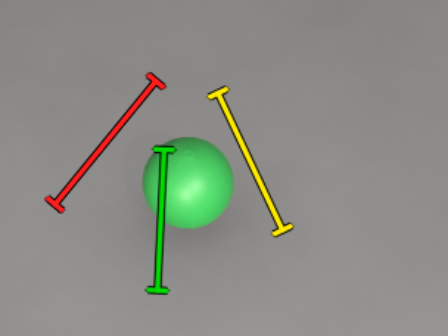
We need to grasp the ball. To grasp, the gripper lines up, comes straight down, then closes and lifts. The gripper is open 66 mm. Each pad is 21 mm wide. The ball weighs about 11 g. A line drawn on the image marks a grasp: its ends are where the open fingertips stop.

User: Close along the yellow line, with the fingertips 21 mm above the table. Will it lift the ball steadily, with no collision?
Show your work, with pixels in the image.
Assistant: Open fingertips: (218, 93) and (282, 230)
Way in: clear.
The fingers overlap it by 6 mm from their tips.
They only catch its edge, so the first finger pushes it aside.
Answer: No.
